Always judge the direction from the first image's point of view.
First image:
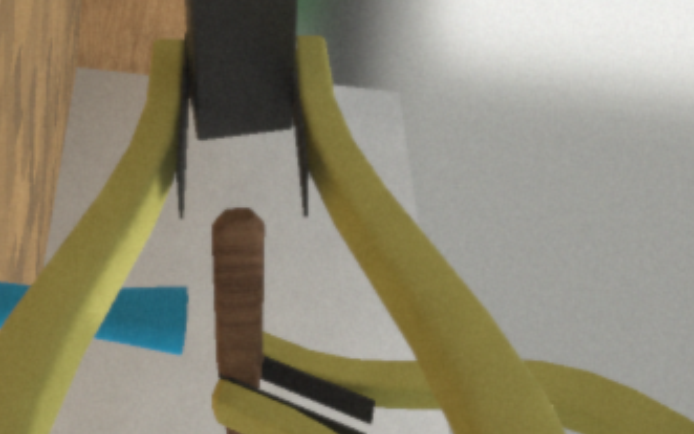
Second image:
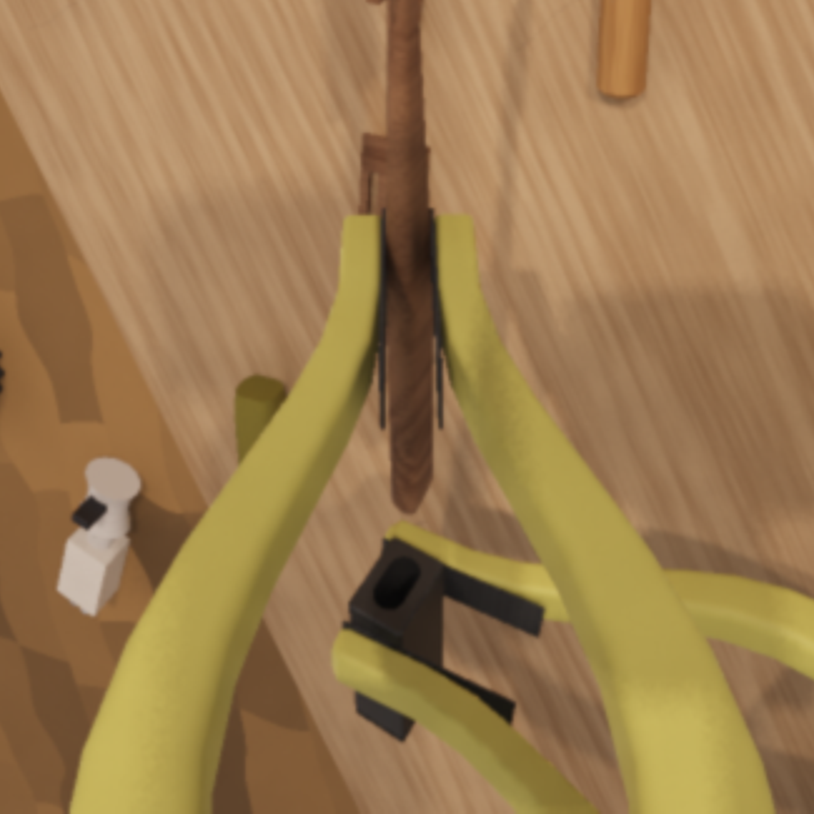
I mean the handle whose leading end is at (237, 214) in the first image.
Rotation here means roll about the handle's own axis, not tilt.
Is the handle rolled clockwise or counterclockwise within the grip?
counterclockwise
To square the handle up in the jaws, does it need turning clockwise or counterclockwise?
clockwise
